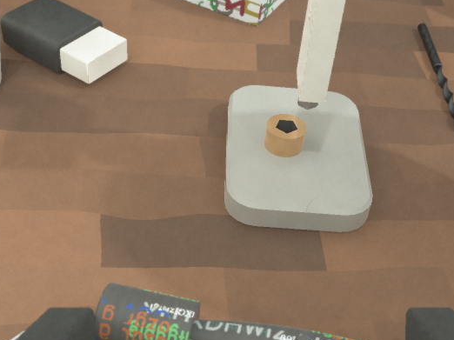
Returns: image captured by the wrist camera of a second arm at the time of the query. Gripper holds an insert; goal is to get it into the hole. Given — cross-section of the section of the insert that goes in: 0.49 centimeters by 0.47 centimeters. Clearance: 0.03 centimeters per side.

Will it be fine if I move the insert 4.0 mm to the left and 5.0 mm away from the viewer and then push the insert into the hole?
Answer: No. Swing the insert's rear end 3° toward the viewer, pivoting on its tip. Then make that move, and push it straight in.
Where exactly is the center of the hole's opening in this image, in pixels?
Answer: [286, 126]
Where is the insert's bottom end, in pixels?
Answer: [307, 104]
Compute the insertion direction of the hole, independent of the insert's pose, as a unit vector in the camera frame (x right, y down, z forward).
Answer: [-0.10, 0.70, 0.71]
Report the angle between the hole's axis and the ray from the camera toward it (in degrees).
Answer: 52°
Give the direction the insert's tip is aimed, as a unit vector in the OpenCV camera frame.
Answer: [-0.10, 0.74, 0.67]
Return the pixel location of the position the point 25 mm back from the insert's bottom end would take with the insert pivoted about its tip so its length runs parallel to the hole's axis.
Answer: [325, 10]
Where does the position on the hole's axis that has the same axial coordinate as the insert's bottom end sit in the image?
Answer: [292, 89]
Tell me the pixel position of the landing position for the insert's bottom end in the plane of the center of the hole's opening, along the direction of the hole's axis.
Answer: [299, 141]
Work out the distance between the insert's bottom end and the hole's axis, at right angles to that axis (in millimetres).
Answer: 6.4 mm
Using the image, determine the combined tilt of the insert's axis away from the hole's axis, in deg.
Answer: 3°
